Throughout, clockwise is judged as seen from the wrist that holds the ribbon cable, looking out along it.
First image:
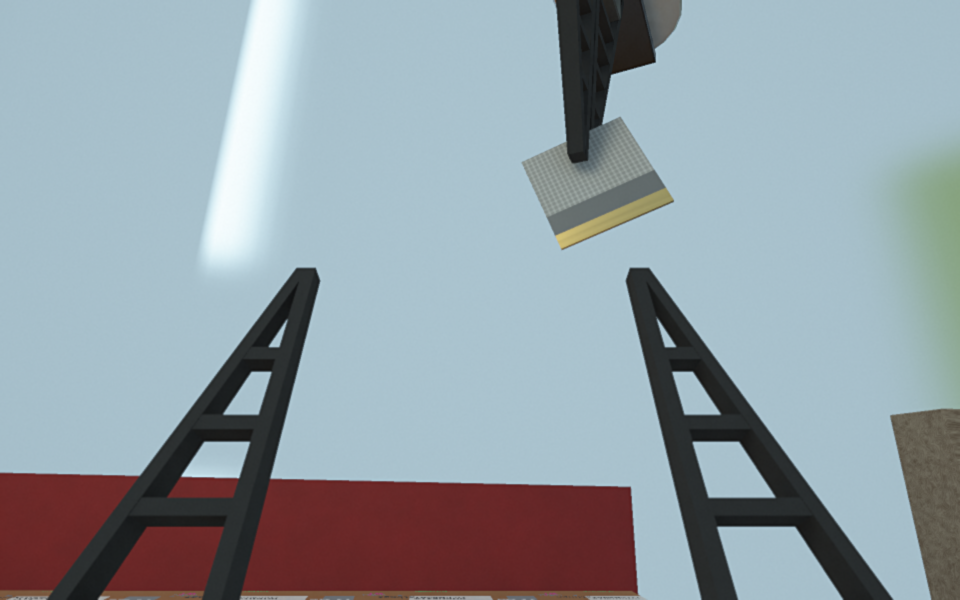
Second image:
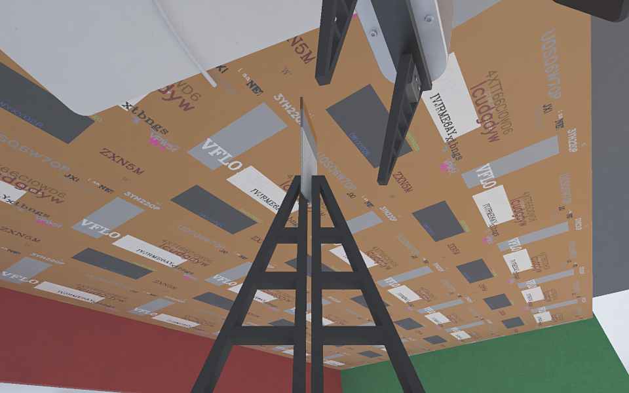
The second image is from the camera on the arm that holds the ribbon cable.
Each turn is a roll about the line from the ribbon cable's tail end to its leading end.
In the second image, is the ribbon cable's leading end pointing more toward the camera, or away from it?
away
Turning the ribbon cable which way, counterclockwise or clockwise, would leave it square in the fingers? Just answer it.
clockwise
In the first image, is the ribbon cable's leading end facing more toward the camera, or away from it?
toward
